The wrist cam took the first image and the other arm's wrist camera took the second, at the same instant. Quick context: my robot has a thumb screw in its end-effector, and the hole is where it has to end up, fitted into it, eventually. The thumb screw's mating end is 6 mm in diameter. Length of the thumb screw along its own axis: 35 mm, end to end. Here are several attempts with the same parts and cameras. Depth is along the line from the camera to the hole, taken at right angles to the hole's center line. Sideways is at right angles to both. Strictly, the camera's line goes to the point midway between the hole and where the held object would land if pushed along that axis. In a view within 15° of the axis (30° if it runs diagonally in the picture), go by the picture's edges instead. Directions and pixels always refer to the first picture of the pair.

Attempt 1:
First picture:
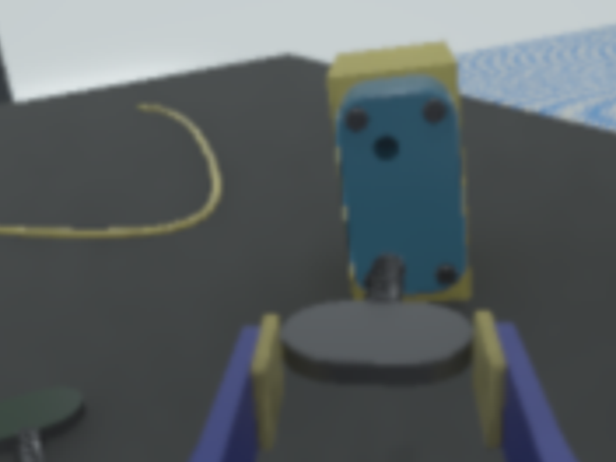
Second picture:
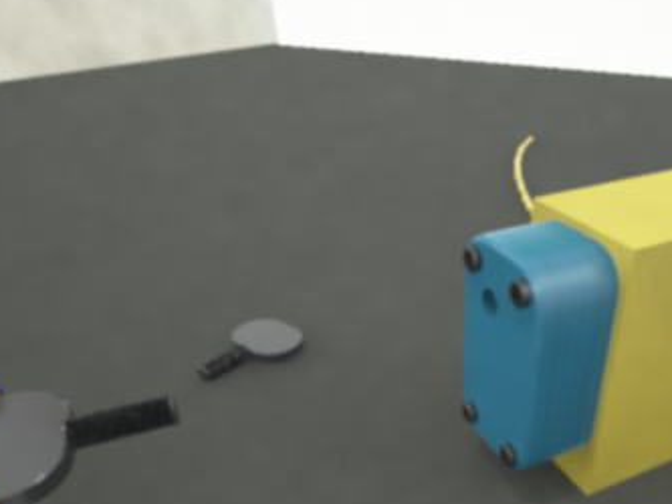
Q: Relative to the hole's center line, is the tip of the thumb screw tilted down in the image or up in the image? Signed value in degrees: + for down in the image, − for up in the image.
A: 0
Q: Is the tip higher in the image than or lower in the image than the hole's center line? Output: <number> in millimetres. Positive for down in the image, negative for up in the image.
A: +5
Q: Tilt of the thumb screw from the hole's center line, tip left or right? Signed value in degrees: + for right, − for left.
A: +4
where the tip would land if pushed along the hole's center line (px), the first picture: (386, 167)

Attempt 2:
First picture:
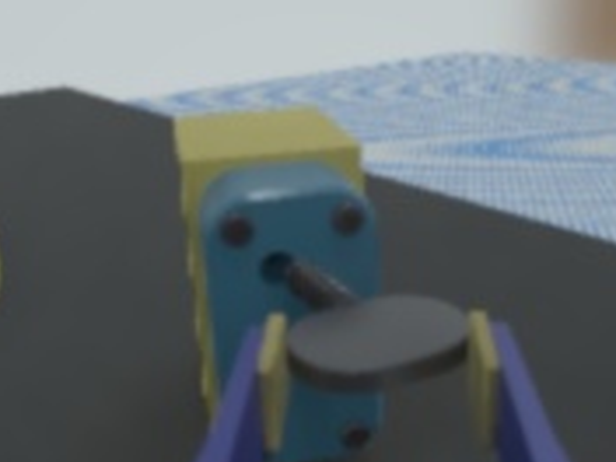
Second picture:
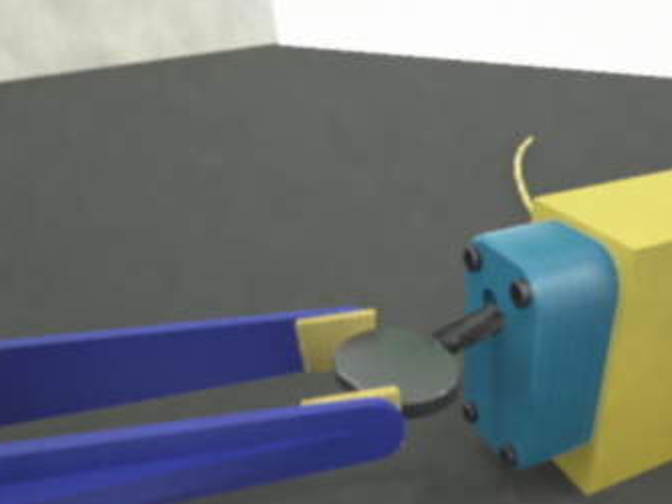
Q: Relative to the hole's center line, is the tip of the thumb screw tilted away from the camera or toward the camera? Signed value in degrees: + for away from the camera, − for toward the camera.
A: -7
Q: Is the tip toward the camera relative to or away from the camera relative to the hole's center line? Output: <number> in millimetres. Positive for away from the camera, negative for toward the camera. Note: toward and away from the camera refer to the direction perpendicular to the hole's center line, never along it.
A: +2
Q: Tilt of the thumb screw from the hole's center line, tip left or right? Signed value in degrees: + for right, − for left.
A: -13
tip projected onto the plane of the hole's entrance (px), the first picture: (299, 274)

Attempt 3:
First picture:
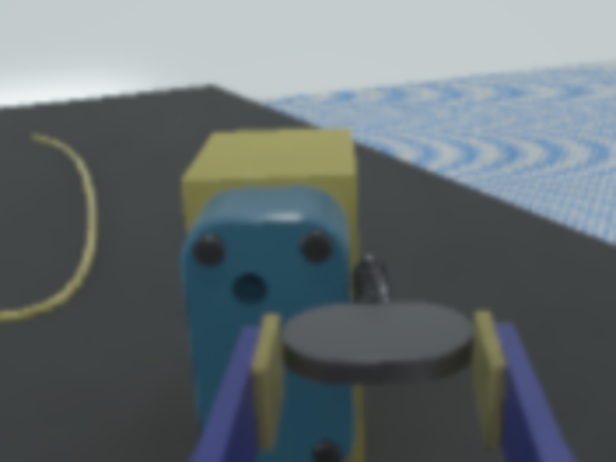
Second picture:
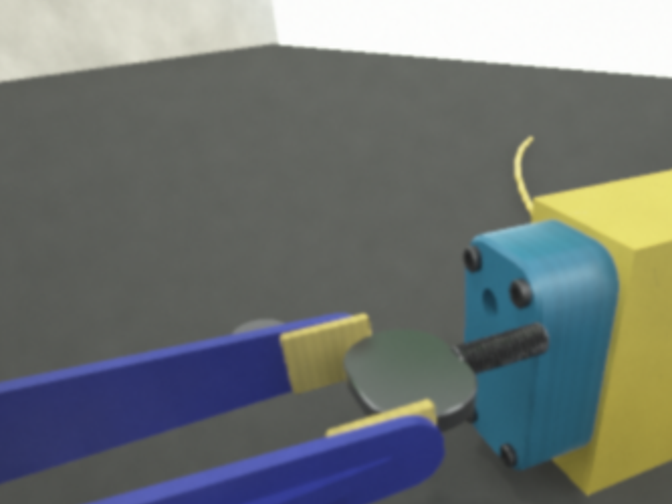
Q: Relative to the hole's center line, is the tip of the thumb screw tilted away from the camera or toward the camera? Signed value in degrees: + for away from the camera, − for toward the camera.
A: 0
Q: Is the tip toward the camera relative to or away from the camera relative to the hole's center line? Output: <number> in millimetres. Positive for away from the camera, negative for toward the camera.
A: -5
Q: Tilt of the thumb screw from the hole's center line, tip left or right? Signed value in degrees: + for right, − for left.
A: 0
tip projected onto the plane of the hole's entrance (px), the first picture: (369, 269)

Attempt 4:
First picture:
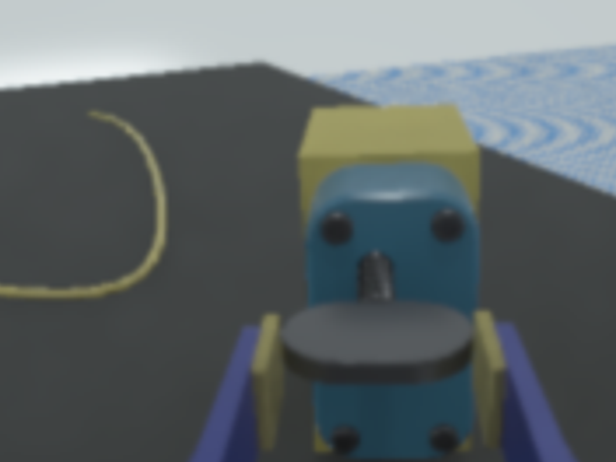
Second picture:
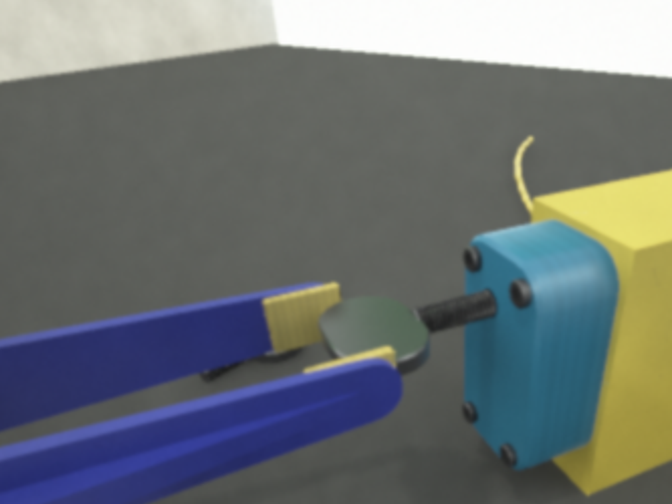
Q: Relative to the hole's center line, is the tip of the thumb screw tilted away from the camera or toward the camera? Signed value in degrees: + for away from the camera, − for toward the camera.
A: 0
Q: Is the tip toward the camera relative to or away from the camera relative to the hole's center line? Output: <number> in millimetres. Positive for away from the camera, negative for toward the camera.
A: 0
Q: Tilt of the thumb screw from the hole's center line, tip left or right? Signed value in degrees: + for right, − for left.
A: 0
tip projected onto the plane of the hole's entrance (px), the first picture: (375, 269)

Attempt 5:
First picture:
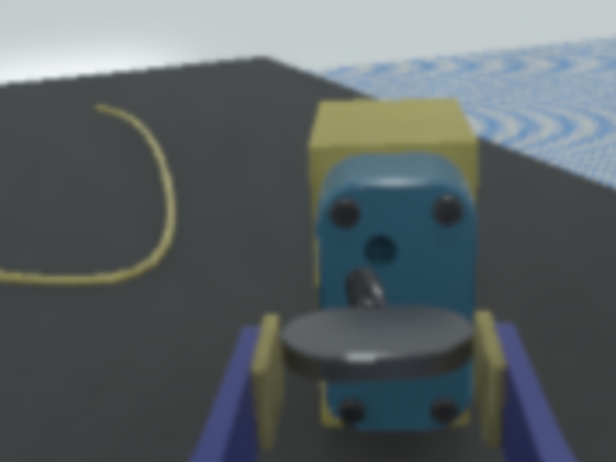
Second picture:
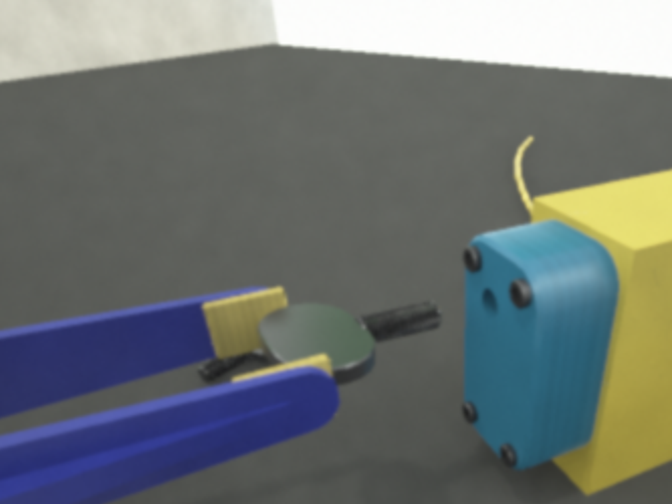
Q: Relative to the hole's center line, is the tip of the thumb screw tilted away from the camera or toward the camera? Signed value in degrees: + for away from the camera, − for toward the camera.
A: +5
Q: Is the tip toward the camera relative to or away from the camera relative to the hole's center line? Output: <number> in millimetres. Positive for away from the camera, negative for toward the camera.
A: +1
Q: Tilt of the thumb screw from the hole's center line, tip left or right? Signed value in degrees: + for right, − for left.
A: -5
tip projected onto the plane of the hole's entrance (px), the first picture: (362, 258)

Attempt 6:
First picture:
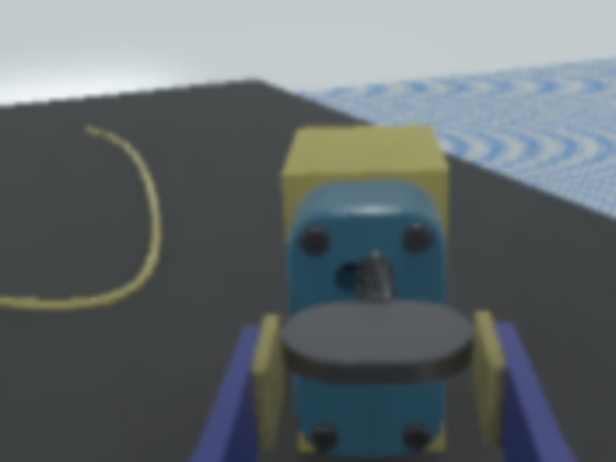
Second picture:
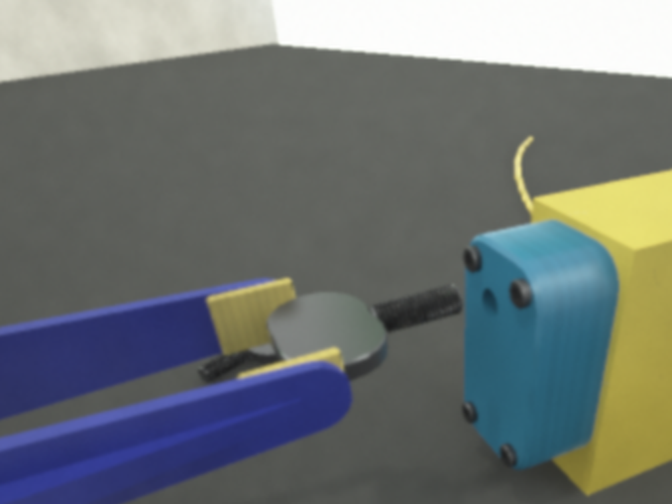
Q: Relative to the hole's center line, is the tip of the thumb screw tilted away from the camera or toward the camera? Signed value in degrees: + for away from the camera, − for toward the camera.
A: -1
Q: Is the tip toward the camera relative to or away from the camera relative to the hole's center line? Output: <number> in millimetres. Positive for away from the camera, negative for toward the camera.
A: -6
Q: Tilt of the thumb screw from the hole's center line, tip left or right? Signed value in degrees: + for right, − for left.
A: 0
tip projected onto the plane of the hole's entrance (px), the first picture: (374, 248)
